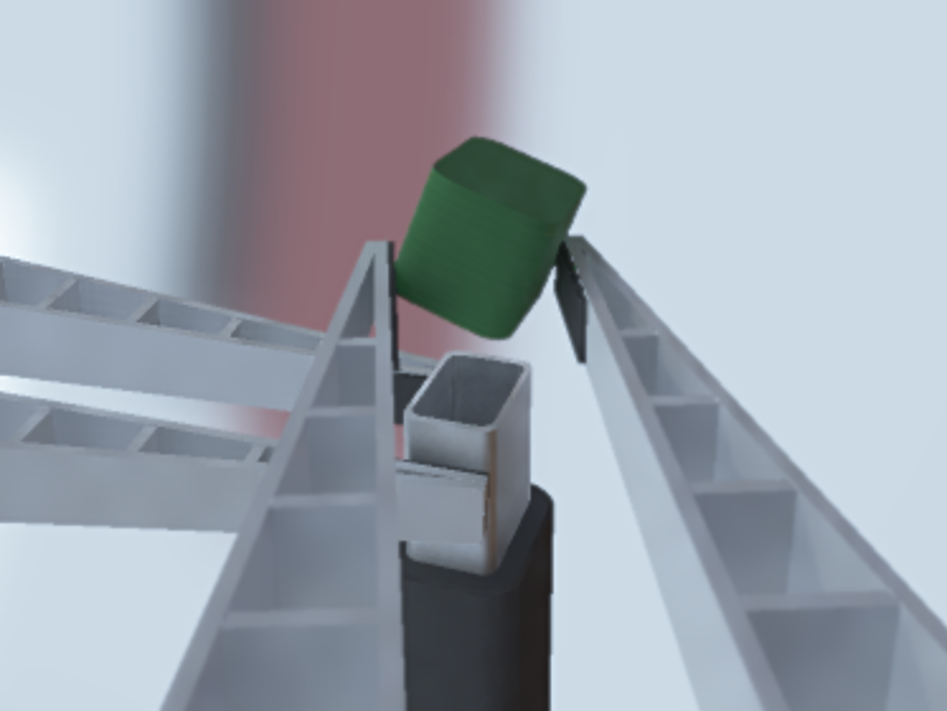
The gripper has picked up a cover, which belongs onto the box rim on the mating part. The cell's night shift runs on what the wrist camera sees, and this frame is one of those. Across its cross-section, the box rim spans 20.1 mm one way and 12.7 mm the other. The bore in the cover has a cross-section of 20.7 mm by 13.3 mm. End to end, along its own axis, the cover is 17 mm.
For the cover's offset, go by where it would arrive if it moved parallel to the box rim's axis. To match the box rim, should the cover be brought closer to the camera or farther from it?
Closer
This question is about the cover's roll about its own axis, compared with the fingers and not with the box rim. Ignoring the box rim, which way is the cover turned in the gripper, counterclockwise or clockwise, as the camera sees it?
It's turned clockwise in the gripper.
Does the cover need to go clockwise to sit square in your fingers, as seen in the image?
No
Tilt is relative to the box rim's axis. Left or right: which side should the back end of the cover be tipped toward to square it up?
Left
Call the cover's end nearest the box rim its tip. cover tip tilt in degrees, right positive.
-20.9
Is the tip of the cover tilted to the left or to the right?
The tip is tilted to the left.
